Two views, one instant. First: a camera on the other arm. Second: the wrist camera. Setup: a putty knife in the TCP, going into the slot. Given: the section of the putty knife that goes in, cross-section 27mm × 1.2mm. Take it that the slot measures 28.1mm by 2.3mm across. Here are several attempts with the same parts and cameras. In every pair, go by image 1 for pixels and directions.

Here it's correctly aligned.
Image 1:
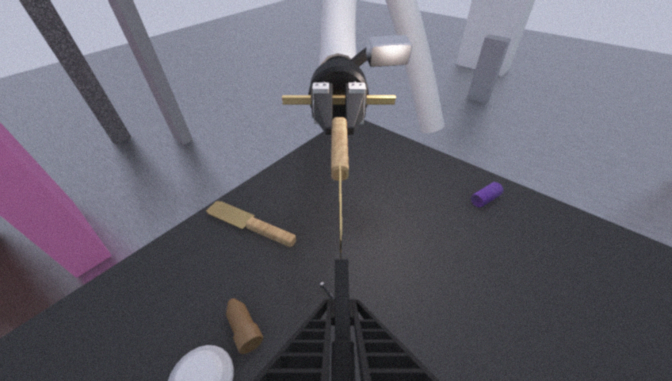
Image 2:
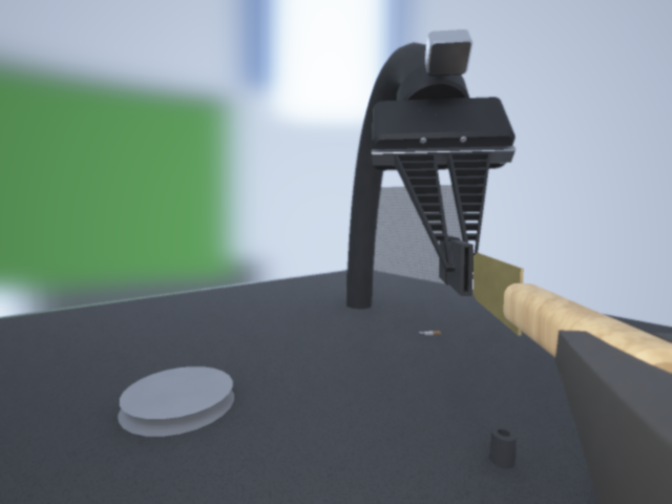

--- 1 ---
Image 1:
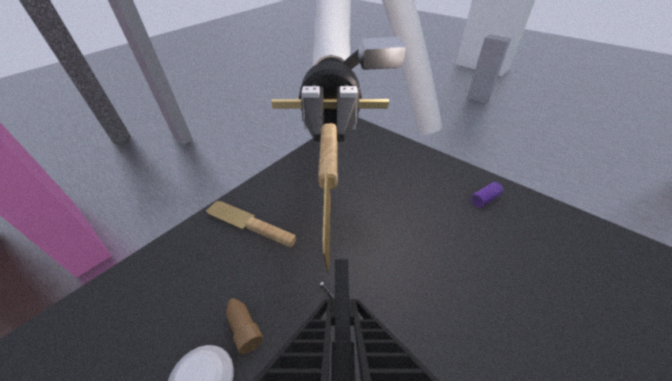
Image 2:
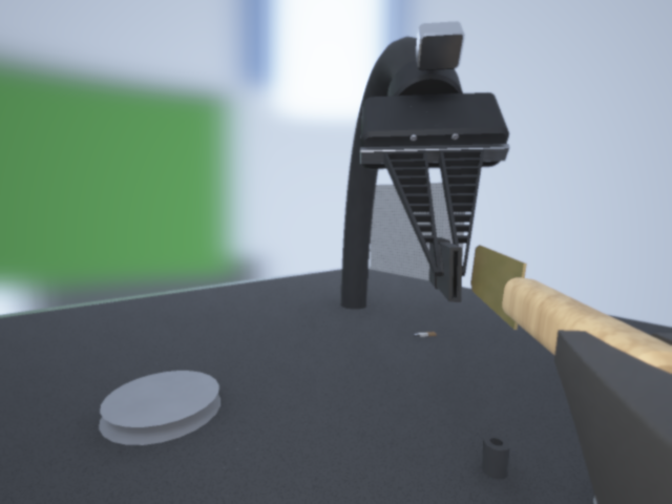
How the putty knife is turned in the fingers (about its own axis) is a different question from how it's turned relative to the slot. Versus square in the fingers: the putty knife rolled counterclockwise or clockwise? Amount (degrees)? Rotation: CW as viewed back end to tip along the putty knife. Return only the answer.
Clockwise, 5°

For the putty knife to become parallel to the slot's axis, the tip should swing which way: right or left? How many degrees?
0°

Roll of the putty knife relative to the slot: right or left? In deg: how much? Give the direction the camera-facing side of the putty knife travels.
Left, 5°

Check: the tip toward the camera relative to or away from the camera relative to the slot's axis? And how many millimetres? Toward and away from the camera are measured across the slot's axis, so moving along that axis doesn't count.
Toward, 5.9 mm

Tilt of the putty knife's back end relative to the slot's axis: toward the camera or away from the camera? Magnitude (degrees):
Away, 2°

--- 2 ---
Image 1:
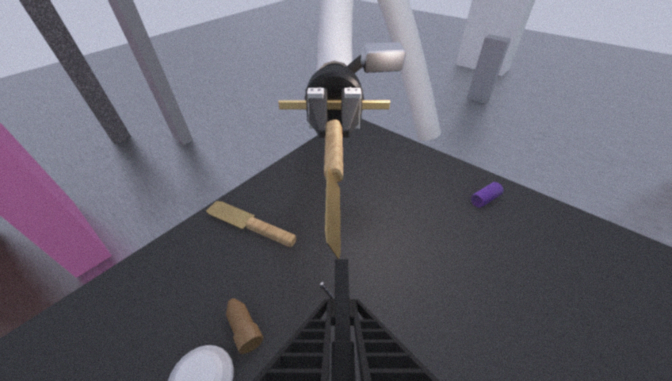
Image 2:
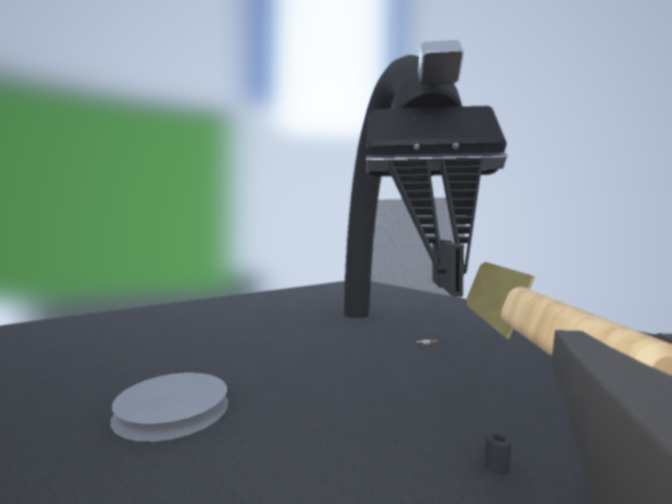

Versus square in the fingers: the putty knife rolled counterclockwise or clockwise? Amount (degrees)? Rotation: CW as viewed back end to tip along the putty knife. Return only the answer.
Clockwise, 20°

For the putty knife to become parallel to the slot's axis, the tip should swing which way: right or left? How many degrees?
0°

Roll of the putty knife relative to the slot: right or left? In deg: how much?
Left, 20°

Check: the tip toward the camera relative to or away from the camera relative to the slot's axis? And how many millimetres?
Away, 4.5 mm

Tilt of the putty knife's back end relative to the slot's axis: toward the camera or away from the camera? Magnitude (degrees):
0°
